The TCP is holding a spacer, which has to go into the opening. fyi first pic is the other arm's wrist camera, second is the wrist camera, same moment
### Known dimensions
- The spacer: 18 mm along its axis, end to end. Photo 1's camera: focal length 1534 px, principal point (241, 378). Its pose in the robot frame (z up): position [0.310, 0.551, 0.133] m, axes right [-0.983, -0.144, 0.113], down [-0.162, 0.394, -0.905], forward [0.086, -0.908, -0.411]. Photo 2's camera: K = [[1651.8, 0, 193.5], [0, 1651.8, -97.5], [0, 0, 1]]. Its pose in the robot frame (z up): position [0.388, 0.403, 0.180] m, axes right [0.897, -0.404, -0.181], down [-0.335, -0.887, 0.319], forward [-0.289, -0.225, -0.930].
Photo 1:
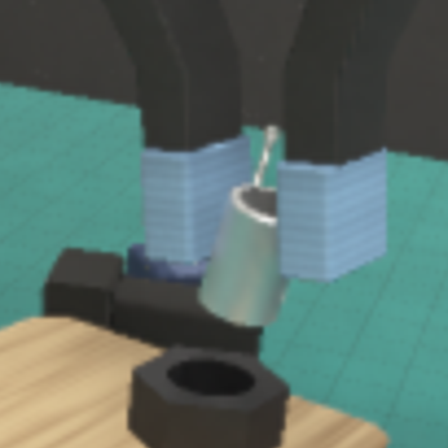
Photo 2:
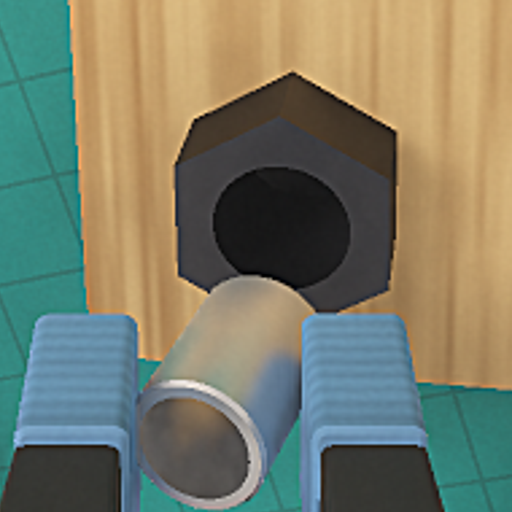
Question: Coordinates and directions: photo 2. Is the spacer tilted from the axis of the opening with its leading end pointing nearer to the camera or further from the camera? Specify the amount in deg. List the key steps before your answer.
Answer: Leading end at (262, 336)
10 mm back along its center line: (226, 395)
If it were straight, that would be at (247, 398)
The difference has a component of 4.0 px further from the camera
At about 9.22 px/mm, that's 4.0 / 9.22 = 0.4 mm
Its back end leans asin(0.4 / 10) = 2° that way, so its leading end points nearer to the camera
So: Nearer, 2°

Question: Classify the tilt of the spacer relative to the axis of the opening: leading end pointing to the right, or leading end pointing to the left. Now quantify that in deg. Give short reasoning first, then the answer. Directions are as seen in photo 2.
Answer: Leading end at (262, 336)
10 mm back along its center line: (226, 395)
If it were straight, that would be at (247, 398)
The difference has a component of 20.6 px to the left
At about 11.09 px/mm, that's 20.6 / 11.09 = 1.9 mm
Its back end leans asin(1.9 / 10) = 11° that way, so its leading end points to the right
So: Right, 11°

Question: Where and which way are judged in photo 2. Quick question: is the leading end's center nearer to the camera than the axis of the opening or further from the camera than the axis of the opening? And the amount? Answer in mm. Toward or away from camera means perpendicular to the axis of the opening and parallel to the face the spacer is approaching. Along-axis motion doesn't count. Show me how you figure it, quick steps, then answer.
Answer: Photo 2: leading end at (262, 336), opening at (281, 228)
Photo 1: leading end at (238, 304), opening at (211, 377)
Let g be the gap along the axis, d the offset away from photo 2's camera, and s the offset to the right in photo 2
s ≈ 0.9 mm
In photo 2 it looks 10.3 mm out along the axis: 0.51 g + 0.86 d = 10.3
In photo 1 it looks 12.0 mm out along the axis: 0.91 g + 0.3 d + 0.28 s = 12.0
Solving: g = 11.1 mm, d = 5.4 mm
So: Further, 5.4 mm
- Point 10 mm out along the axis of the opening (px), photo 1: (218, 319)
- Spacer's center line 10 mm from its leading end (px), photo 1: (256, 249)
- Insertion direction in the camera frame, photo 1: [-0.11, 0.90, 0.41]
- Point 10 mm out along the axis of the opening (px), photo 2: (267, 281)
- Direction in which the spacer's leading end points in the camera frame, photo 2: [0.37, -0.31, 0.88]
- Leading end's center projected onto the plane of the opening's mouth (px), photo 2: (278, 275)
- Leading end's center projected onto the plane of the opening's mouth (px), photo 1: (231, 368)

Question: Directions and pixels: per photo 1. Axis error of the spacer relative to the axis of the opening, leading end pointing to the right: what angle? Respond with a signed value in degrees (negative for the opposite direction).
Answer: -10

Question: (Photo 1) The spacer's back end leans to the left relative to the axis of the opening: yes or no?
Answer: No
